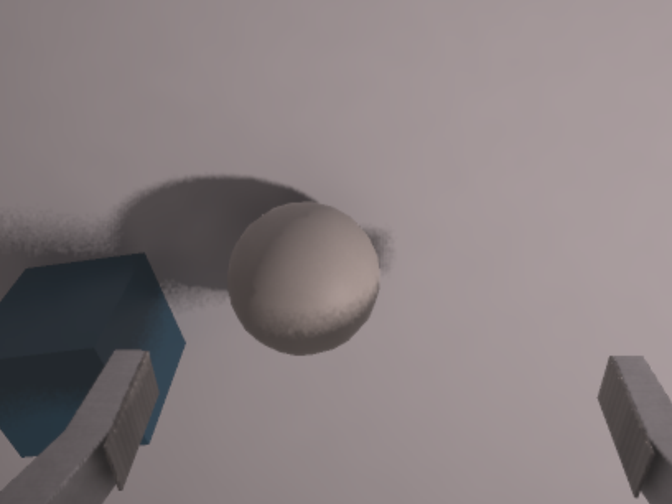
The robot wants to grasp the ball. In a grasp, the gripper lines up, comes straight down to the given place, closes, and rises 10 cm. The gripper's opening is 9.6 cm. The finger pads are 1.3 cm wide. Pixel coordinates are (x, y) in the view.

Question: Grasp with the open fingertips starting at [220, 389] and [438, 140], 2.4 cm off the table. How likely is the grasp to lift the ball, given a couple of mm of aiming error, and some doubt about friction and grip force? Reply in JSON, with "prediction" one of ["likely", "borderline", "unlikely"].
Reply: {"prediction": "borderline"}
